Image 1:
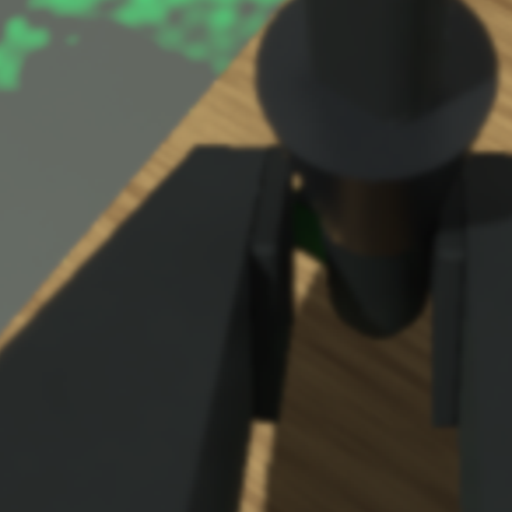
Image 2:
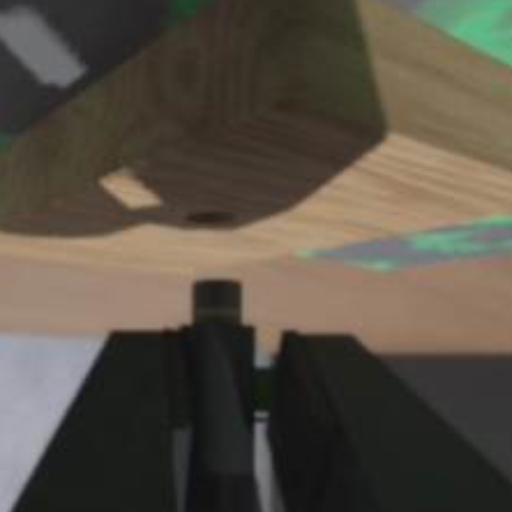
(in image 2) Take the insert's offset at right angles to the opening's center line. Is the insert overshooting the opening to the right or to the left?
right
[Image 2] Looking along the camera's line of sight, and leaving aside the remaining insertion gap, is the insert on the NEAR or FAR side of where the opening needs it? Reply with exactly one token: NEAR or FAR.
NEAR
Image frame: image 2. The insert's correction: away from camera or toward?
Away from the camera.
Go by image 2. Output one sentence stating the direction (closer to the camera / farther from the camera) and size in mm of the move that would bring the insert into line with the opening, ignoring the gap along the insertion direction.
Move it 7 mm farther from the camera.
